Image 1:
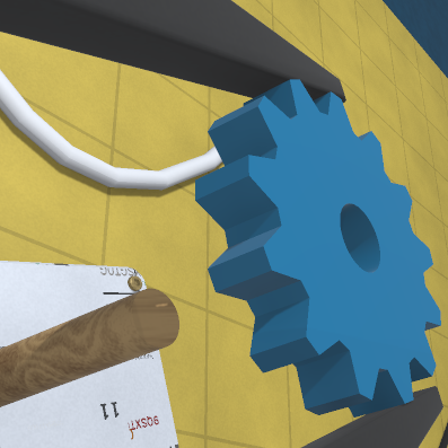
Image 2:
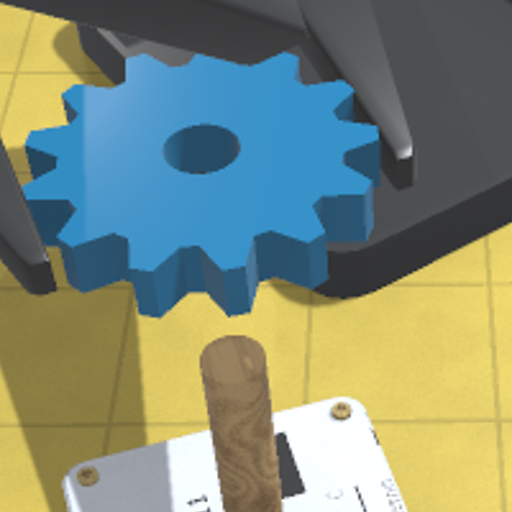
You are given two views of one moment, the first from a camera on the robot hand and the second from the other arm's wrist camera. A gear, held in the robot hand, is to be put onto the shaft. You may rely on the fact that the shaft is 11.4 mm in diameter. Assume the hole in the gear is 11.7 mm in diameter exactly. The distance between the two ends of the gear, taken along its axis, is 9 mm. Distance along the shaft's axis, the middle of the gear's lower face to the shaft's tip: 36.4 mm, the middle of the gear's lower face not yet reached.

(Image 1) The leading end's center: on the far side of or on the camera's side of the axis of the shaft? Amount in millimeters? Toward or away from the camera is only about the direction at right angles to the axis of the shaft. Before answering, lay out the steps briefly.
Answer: Image 1: leading end at (313, 256), shaft at (156, 317)
Image 2: leading end at (208, 195), shaft at (232, 358)
Let g be the gap along the axis, d the offset away from image 1's camera, and s the offset downward in image 1
s ≈ -0.1 mm
In image 1 it looks 26.0 mm out along the axis: 0.74 g + 0.68 d = 26.0
In image 2 it looks 25.6 mm out along the axis: 0.68 g - 0.68 d - 0.28 s = 25.6
Solving: g = 36.3 mm, d = -1.3 mm
Final answer: camera's side, 1.3 mm
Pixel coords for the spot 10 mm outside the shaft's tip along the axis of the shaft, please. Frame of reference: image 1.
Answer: (197, 302)
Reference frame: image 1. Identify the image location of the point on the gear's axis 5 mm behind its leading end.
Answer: (338, 246)
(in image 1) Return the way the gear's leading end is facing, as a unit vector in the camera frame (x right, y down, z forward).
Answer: [-0.86, 0.32, 0.39]
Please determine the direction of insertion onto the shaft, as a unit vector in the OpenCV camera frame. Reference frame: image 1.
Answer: [-0.86, 0.32, 0.39]
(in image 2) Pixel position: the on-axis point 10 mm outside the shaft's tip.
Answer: (227, 318)
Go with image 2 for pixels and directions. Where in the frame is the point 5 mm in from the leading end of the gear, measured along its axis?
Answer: (204, 170)
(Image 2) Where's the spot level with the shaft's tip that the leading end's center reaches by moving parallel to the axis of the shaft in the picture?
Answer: (230, 354)
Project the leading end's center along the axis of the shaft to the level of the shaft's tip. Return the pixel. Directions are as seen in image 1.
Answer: (152, 318)
